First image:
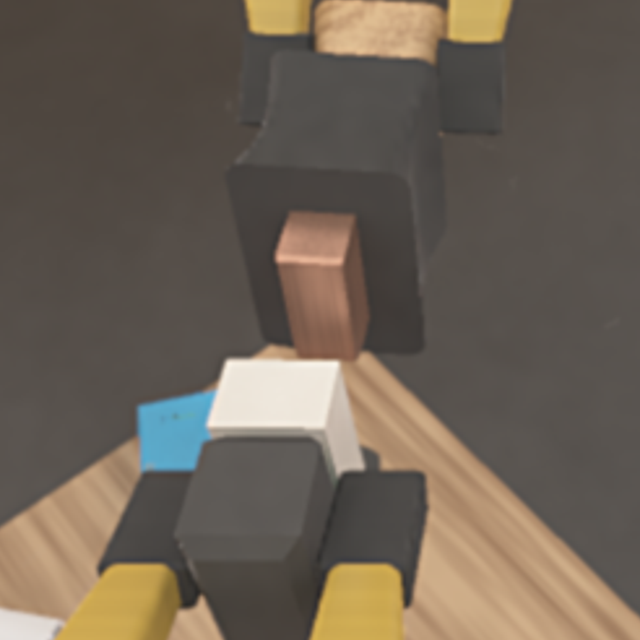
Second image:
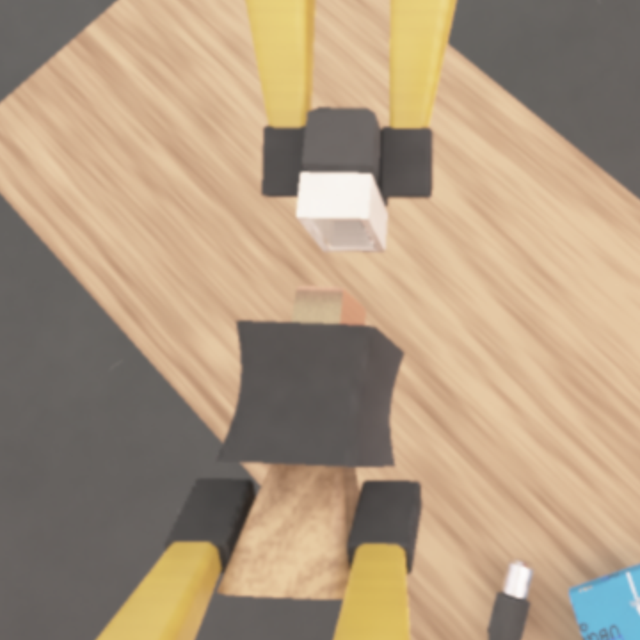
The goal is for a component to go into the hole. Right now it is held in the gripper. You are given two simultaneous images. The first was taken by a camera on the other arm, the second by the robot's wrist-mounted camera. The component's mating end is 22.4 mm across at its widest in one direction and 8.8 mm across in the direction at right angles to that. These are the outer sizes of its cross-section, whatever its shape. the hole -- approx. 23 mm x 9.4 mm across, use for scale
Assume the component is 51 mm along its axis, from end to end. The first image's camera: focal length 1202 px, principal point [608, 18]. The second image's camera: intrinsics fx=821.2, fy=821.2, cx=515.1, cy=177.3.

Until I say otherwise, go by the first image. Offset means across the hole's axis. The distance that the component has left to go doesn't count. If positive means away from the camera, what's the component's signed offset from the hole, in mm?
-4.6 mm
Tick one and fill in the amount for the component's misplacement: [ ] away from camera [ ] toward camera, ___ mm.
Toward camera, 4.6 mm
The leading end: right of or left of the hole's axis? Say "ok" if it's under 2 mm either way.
ok
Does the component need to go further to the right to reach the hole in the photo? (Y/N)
Y
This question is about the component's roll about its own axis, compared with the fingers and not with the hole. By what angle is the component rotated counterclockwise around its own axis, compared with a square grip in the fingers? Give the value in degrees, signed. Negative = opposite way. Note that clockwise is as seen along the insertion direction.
0
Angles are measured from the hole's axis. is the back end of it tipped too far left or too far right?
right
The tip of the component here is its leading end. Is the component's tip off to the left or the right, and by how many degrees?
The left, 2°
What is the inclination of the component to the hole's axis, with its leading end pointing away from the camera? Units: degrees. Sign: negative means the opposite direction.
1
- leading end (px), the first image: [318, 313]
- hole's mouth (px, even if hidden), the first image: [301, 424]
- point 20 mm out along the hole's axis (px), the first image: [330, 298]
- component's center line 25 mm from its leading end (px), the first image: [355, 178]
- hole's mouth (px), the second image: [344, 236]
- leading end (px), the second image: [333, 297]
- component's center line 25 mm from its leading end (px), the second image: [318, 430]
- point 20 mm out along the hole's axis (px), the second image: [336, 332]
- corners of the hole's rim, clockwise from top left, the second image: [310, 220], [358, 221], [374, 249], [331, 249]
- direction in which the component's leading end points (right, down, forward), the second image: [0.04, -0.94, 0.33]
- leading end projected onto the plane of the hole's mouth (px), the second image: [339, 229]
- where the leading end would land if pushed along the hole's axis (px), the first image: [296, 402]
